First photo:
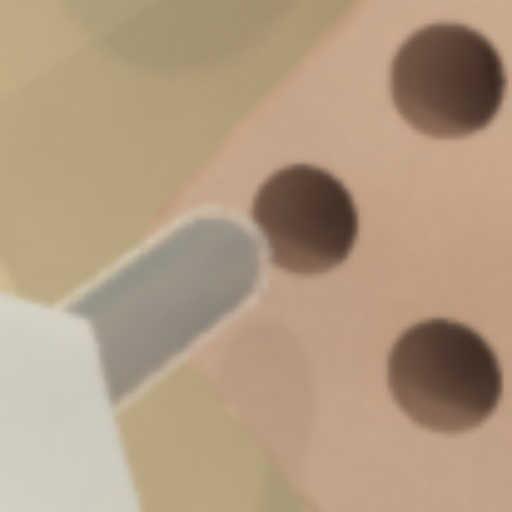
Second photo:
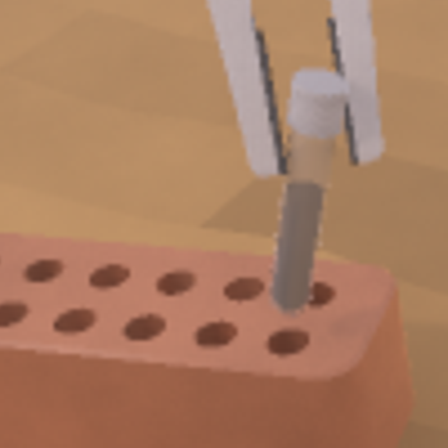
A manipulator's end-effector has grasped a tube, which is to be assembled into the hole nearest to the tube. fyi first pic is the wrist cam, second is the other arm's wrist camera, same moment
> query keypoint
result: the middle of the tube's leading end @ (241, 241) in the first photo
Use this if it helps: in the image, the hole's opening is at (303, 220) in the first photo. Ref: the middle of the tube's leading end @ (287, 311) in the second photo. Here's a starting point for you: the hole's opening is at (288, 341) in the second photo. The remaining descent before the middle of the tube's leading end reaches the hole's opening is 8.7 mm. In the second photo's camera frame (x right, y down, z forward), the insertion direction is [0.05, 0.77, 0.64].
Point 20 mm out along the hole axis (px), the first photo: (197, 252)
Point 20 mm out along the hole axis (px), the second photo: (271, 265)
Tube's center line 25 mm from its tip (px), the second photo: (302, 209)
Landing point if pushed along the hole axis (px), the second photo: (294, 344)
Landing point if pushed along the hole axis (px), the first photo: (285, 228)
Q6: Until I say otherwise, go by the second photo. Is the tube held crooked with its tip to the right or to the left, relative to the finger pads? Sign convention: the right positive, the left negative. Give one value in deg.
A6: -17
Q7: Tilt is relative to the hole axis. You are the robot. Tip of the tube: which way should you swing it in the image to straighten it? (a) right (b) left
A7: a
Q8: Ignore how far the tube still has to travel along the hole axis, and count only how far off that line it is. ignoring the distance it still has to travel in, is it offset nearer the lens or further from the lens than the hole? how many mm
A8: nearer the lens, 1.3 mm
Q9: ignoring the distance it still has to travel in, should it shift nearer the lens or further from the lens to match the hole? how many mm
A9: further from the lens, 1.3 mm
